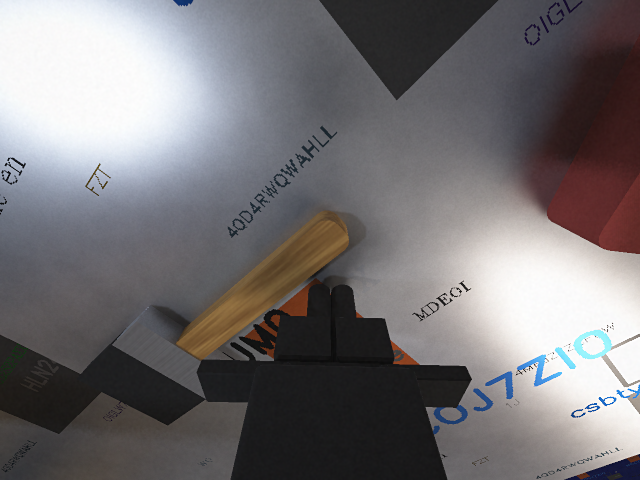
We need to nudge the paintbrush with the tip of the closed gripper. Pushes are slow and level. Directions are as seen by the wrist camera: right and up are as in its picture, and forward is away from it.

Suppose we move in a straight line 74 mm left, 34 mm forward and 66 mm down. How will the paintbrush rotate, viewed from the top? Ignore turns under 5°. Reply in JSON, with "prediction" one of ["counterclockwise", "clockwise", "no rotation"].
{"prediction": "clockwise"}
